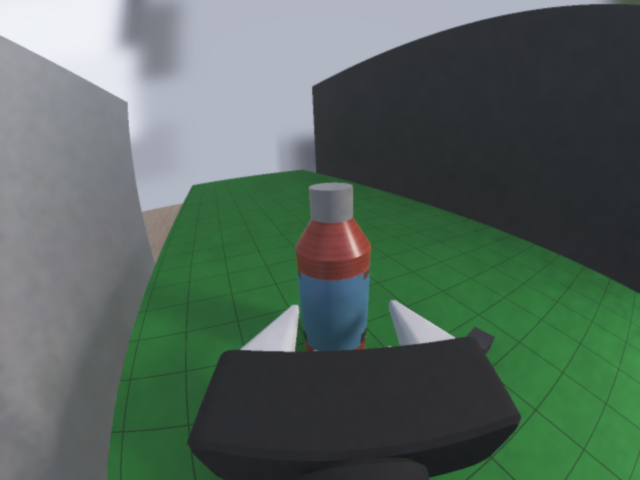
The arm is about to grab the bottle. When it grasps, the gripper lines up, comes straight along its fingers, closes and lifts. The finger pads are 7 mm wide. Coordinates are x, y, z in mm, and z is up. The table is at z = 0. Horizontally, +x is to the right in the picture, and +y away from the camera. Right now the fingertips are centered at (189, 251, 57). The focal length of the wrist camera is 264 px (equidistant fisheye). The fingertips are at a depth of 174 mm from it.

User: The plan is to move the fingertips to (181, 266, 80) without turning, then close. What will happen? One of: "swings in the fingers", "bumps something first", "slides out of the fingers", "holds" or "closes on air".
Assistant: holds

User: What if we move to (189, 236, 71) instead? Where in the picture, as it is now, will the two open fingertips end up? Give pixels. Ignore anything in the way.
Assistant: (294, 305) and (396, 300)

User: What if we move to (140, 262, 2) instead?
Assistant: (247, 351) and (320, 352)
